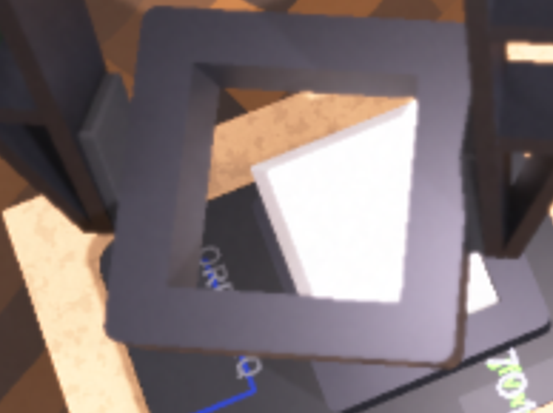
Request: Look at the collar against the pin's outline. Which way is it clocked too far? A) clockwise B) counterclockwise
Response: A
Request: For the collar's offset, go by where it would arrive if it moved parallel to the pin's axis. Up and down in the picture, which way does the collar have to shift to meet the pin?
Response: Up
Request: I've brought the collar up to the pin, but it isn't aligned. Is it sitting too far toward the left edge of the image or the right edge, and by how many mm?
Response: The left edge, 1 mm
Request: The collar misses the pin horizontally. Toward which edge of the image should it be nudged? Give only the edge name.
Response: right
